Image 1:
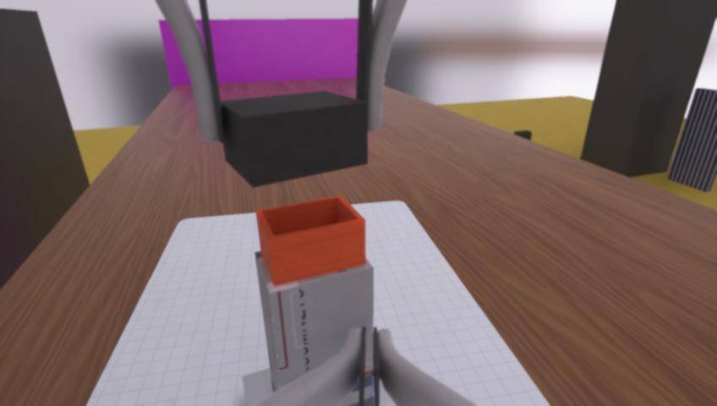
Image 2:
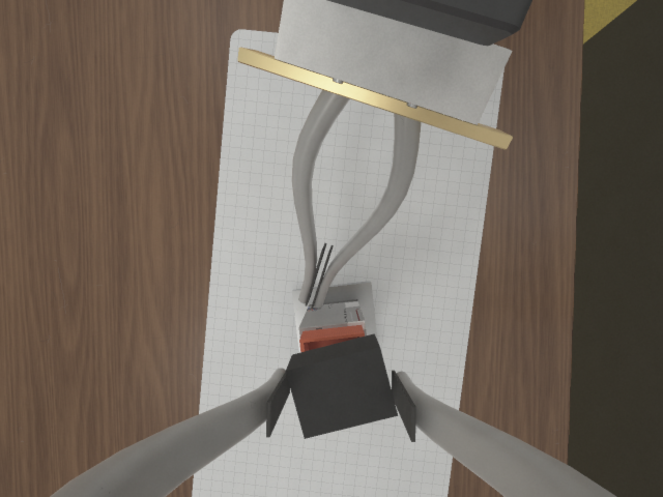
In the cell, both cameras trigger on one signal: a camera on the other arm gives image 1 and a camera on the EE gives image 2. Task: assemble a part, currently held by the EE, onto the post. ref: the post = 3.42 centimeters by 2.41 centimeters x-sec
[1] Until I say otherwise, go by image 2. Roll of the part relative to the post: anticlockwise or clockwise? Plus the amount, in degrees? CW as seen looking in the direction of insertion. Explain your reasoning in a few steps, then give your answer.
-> Across its leading end, its midline runs from (300, 384) to (382, 363)
Matched to the post, that would run from (299, 378) to (383, 369)
So it's rolled about 8° anticlockwise
Answer: anticlockwise, 8 degrees
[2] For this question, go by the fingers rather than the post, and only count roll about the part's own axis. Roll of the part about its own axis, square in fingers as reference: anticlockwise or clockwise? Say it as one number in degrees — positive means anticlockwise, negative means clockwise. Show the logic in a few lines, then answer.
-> Across its leading end, its midline runs from (300, 384) to (382, 363)
Square in the fingers, that would run from (298, 373) to (383, 375)
So it's rolled about 16° anticlockwise
Answer: 16
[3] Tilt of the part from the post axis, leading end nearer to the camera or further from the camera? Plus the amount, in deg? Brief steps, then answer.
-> If it were straight, the part would be seen about 21° from end-on
It's seen about 21° from end-on
Its back end leans 21 - 21 = 0°
Answer: 0 degrees
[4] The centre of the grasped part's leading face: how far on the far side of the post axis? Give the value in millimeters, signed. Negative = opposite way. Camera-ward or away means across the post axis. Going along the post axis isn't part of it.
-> 0.0
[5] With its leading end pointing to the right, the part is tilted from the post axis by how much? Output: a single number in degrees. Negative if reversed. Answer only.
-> 0
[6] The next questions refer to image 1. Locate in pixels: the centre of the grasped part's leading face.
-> (295, 163)
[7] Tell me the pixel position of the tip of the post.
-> (309, 214)
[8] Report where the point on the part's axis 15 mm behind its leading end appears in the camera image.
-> (292, 118)
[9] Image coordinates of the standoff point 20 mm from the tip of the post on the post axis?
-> (305, 161)
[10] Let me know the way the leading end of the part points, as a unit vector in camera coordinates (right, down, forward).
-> [0.01, 0.91, 0.41]
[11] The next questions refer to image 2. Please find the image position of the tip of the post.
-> (334, 359)
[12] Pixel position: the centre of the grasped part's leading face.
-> (341, 374)
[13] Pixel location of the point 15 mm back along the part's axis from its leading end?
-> (341, 387)
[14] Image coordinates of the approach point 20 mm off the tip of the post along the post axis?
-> (334, 374)
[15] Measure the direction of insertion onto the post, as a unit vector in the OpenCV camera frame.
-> [0.02, -0.06, 1.00]
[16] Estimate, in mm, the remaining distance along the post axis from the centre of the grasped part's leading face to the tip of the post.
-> 20.0 mm
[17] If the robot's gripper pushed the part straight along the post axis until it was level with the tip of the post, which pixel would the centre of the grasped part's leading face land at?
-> (340, 359)
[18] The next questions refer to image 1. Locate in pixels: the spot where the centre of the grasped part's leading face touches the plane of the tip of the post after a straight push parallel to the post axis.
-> (299, 216)
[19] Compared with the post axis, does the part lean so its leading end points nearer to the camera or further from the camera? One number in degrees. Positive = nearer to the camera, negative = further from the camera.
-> 0
